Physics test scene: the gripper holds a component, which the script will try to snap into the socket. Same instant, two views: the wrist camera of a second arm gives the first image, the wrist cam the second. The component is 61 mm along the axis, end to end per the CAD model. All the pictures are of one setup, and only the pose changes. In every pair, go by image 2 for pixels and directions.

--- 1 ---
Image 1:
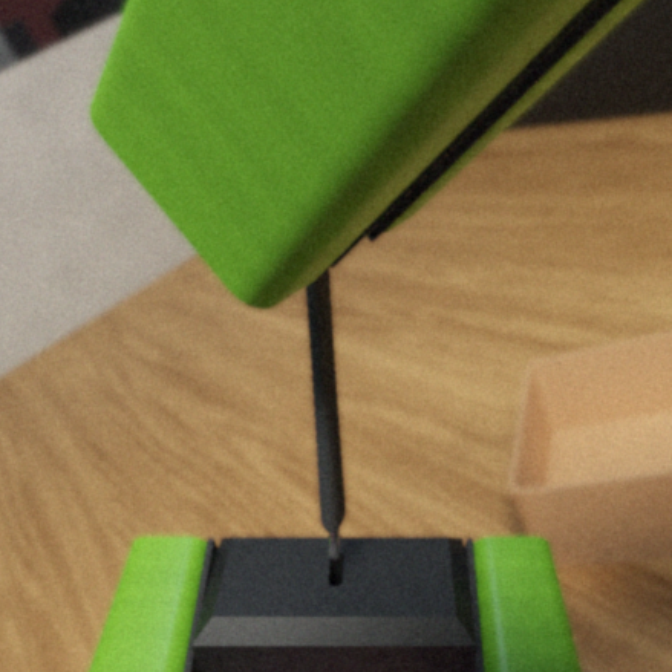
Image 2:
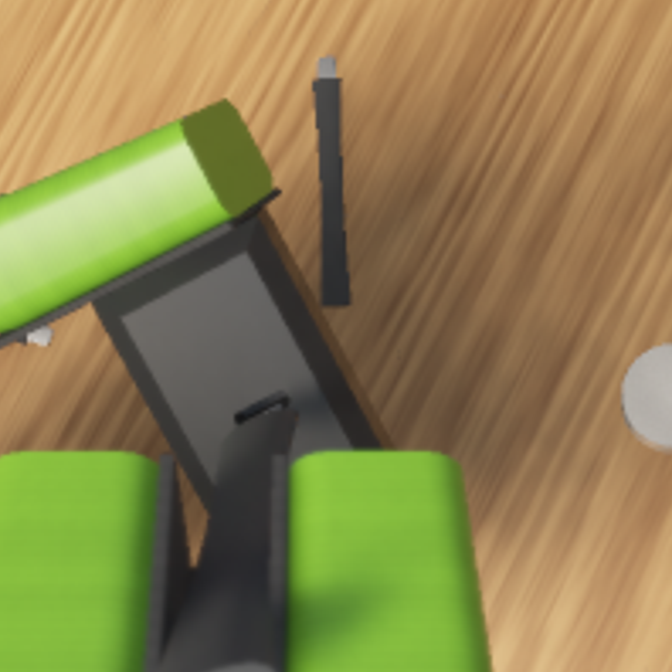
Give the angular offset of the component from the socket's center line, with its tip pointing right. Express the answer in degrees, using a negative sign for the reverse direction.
0

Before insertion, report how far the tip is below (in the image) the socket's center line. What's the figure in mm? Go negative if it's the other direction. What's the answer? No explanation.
0.0

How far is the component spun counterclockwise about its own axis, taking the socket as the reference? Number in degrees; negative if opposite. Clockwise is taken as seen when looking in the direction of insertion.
0
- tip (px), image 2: (261,418)
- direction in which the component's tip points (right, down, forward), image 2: [0.01, -0.15, 0.99]
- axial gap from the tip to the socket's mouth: 3.3 mm

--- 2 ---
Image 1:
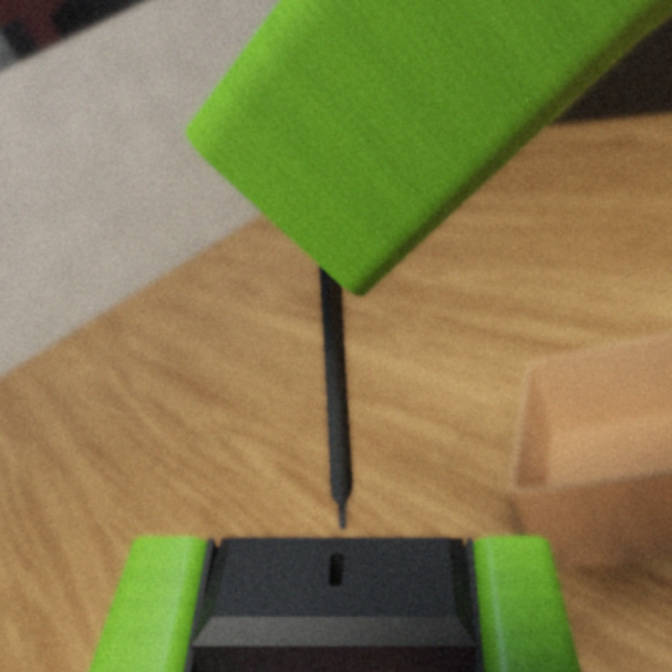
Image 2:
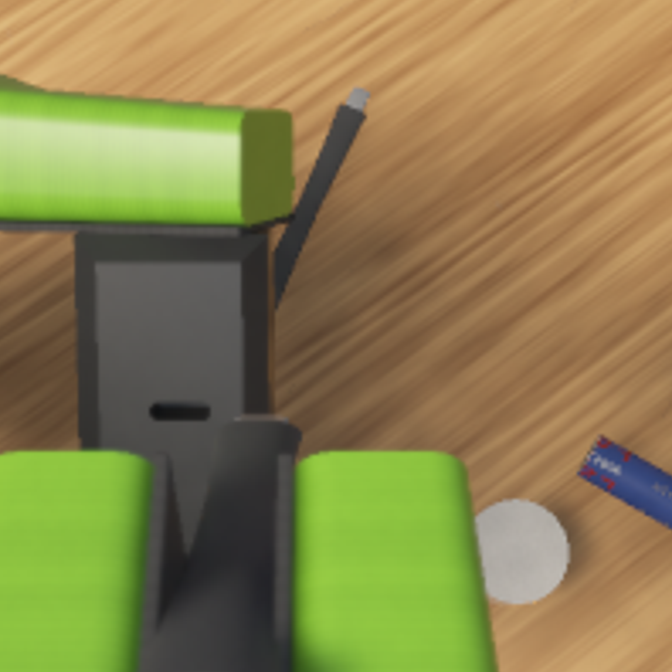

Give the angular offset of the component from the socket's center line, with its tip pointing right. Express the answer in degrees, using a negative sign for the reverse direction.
0

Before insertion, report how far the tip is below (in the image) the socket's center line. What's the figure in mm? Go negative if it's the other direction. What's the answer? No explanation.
0.5

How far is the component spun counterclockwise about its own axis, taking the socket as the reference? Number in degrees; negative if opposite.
0
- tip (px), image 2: (261,420)
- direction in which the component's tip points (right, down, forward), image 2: [0.01, -0.15, 0.99]
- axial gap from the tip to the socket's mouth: 1.2 mm

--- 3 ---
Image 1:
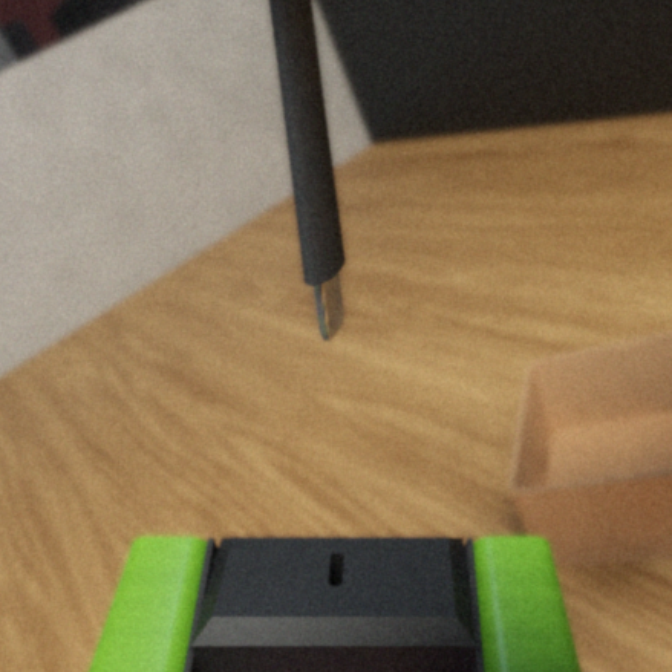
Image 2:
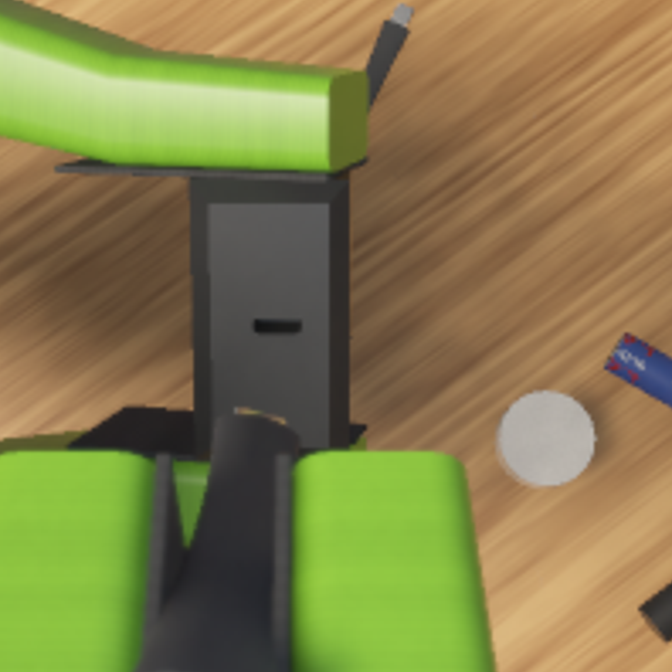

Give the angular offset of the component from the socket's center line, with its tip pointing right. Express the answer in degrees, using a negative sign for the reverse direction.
-1

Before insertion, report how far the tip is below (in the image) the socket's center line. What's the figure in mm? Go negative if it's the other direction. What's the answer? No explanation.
1.1

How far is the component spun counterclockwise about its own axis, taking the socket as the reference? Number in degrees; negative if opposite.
-15
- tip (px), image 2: (261,417)
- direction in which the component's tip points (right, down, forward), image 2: [0.01, -0.15, 0.99]
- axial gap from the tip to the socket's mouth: 29.8 mm
